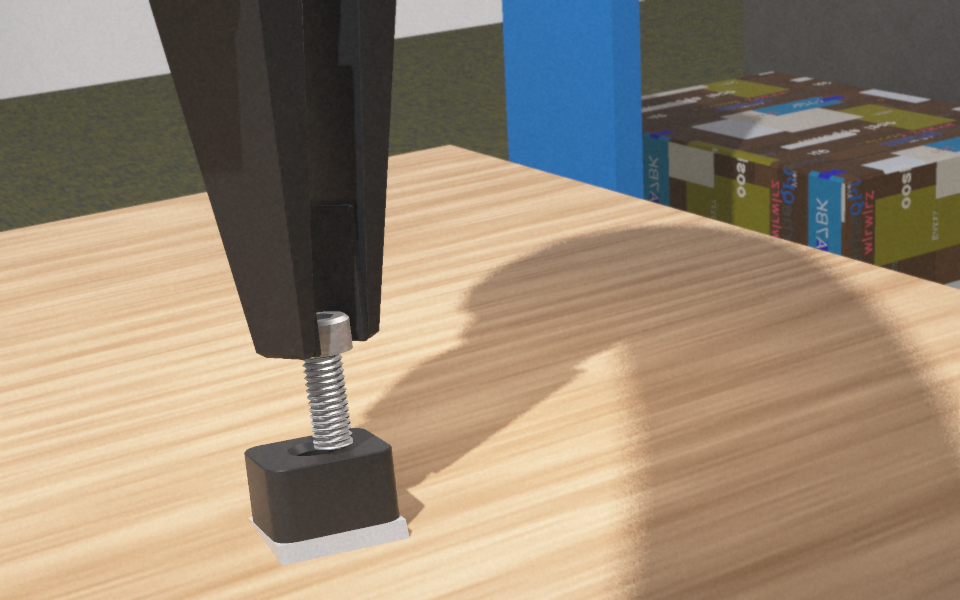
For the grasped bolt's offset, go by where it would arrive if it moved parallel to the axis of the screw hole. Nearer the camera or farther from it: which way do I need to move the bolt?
Farther from it.
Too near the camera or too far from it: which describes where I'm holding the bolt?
Too near the camera.
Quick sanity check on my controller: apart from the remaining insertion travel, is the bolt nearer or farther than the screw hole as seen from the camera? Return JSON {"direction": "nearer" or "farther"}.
{"direction": "nearer"}
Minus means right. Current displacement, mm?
-4.5 mm
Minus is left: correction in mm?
-4.5 mm
